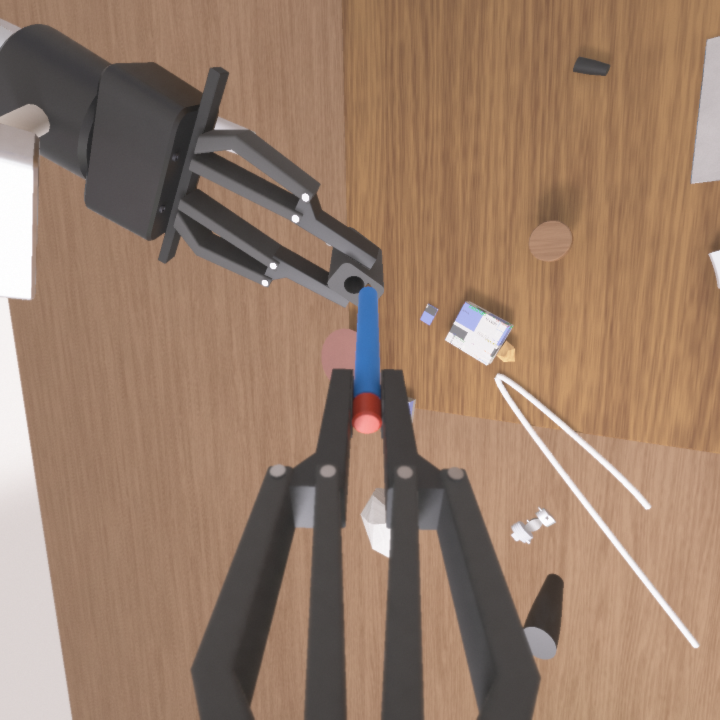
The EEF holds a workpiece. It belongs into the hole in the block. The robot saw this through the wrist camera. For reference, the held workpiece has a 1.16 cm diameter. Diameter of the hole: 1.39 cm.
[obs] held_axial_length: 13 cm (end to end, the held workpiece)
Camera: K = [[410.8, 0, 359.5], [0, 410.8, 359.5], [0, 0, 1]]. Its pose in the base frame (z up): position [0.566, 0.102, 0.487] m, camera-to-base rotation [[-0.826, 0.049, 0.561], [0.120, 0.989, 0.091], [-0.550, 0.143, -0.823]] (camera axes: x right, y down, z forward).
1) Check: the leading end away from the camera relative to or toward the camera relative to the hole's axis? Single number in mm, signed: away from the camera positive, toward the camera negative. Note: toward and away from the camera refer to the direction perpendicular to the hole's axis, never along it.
-7.0
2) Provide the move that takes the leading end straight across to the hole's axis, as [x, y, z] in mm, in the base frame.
[10.6, 4.3, 2.1]
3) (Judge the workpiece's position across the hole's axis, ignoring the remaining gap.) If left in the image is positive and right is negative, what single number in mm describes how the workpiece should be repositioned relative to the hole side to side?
+9.3 mm
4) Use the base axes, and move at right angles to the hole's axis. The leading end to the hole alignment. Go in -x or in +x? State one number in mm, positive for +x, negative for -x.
+10.6
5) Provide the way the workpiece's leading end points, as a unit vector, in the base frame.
[0.42, -0.48, -0.77]
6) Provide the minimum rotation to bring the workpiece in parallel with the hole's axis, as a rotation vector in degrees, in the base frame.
[-6, 1, -4]
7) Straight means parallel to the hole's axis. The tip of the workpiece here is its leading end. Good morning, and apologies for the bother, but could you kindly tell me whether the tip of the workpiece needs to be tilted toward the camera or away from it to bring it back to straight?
Toward
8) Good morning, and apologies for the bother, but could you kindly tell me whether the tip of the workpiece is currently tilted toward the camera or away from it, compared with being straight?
Away
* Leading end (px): (368, 283)
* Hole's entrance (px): (354, 285)
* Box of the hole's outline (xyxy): [343, 275, 364, 293]
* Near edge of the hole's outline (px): (354, 275)
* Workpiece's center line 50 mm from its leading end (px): (367, 321)
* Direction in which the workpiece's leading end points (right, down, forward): [0.02, -0.57, 0.82]
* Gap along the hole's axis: 9.6 mm
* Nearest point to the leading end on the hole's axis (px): (353, 292)
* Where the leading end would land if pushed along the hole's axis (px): (368, 276)
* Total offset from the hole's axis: 11.7 mm
